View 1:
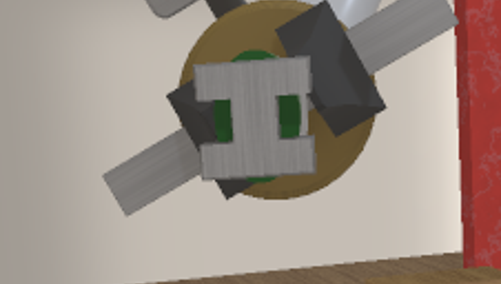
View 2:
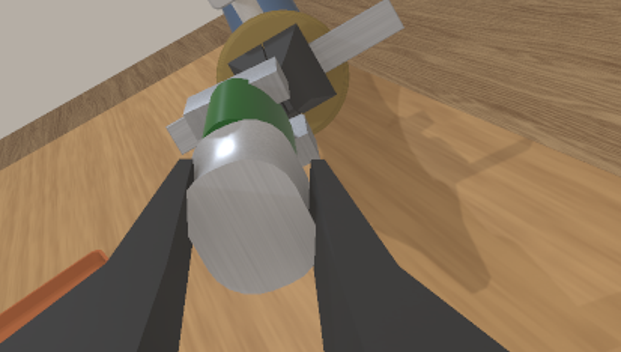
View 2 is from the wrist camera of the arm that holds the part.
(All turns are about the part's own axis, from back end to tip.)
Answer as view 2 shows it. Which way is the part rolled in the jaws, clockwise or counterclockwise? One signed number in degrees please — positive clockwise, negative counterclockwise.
-26

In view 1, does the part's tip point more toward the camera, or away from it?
Toward

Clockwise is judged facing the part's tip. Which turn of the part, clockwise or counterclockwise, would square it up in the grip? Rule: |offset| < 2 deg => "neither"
Counterclockwise

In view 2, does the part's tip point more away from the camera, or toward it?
Away
